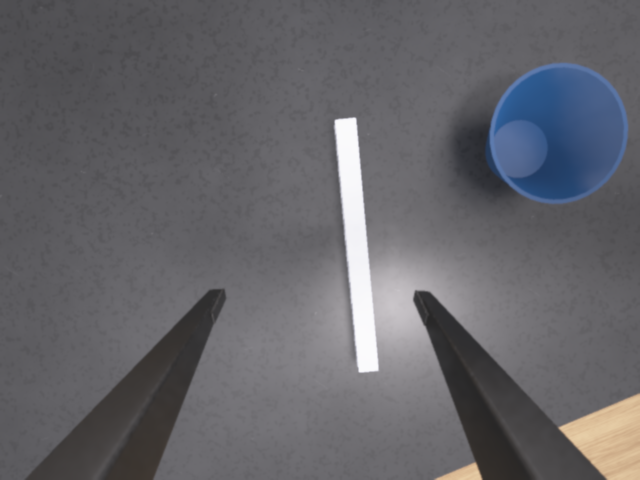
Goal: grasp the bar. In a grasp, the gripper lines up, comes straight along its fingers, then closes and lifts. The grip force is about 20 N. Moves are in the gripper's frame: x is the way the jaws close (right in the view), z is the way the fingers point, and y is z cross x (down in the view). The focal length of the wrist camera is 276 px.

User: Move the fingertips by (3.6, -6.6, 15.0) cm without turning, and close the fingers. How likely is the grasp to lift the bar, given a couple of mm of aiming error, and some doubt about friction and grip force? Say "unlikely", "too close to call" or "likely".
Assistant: unlikely
